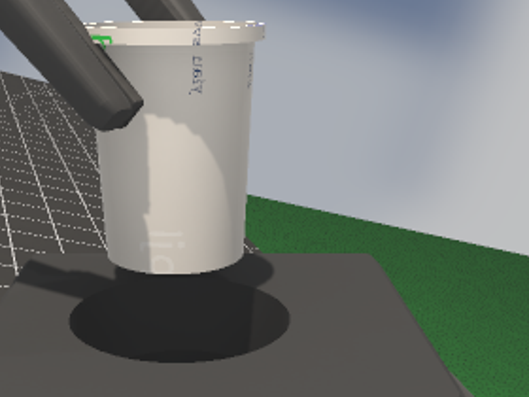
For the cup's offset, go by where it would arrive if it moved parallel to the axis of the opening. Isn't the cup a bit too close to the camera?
No
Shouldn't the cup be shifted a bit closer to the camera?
Yes
